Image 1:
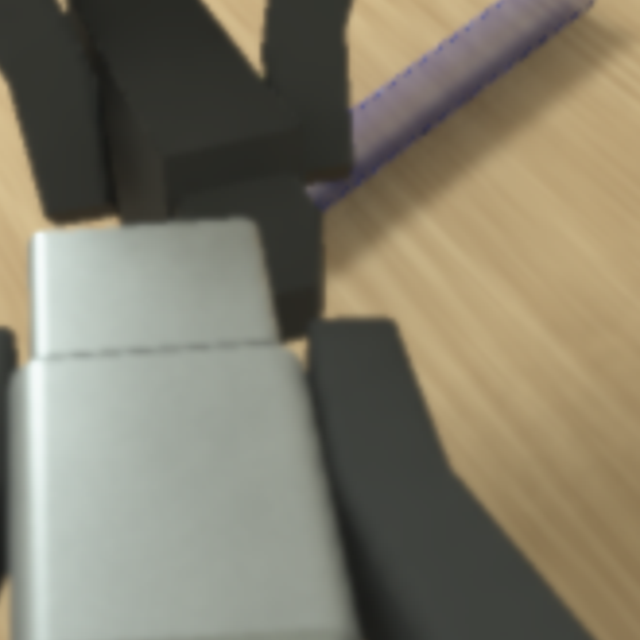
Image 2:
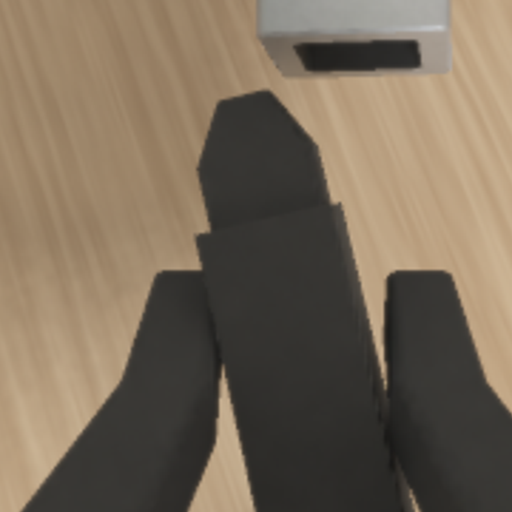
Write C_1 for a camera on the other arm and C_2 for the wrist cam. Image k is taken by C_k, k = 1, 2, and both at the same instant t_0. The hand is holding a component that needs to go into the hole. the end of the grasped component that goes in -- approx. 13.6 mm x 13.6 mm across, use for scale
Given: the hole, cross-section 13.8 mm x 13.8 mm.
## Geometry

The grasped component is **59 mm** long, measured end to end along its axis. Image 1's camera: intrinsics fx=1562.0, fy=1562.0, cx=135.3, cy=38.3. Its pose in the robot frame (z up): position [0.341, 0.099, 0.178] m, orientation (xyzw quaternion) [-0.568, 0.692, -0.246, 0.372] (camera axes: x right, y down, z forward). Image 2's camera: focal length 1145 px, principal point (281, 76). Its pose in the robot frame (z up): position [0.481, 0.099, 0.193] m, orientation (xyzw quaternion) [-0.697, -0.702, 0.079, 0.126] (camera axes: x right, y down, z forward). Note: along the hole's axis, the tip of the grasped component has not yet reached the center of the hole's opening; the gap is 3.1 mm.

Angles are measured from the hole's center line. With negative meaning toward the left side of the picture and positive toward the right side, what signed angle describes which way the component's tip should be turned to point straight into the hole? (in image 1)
-13.0°
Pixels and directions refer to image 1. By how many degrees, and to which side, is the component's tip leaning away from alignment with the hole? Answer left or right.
13.0 degrees, right
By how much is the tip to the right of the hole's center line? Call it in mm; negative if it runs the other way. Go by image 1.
13.4
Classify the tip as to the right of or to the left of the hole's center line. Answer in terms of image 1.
right
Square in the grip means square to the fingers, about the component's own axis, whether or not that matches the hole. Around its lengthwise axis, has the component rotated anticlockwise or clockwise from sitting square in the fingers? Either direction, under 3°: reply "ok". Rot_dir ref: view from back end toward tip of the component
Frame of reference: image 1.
anticlockwise
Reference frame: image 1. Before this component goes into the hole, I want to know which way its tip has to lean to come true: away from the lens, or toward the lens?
Away from the lens
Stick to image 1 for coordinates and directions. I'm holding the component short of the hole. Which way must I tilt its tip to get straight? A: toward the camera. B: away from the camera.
B
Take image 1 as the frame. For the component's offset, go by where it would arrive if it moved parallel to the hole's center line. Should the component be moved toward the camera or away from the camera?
toward the camera
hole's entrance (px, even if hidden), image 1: (145, 307)
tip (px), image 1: (288, 317)
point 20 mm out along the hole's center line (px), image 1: (131, 173)
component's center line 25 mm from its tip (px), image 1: (209, 189)
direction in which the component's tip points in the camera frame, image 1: [0.27, 0.42, -0.87]
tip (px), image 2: (245, 97)
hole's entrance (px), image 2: (359, 56)
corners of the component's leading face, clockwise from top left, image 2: (216, 101), (268, 88), (273, 93), (224, 105)
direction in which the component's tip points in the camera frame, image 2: [-0.23, -0.97, 0.13]
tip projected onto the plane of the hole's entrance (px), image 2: (246, 72)
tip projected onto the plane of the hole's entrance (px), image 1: (293, 340)
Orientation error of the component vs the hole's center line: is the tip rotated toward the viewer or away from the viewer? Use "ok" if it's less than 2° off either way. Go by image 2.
toward
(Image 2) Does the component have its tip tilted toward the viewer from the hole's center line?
yes
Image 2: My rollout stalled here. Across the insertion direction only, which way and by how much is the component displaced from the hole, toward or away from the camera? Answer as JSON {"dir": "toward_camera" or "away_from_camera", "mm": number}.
{"dir": "away_from_camera", "mm": 7.4}
